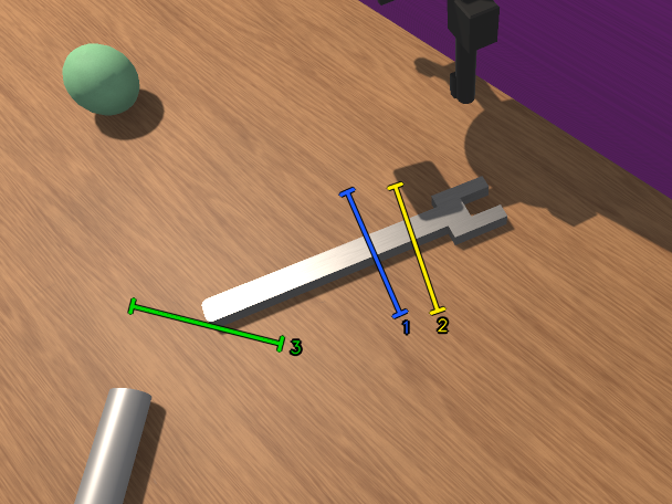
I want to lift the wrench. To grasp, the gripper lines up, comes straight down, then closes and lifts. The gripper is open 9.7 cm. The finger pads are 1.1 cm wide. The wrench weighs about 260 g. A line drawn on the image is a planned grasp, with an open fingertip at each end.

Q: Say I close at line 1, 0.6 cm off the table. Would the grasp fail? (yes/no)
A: no
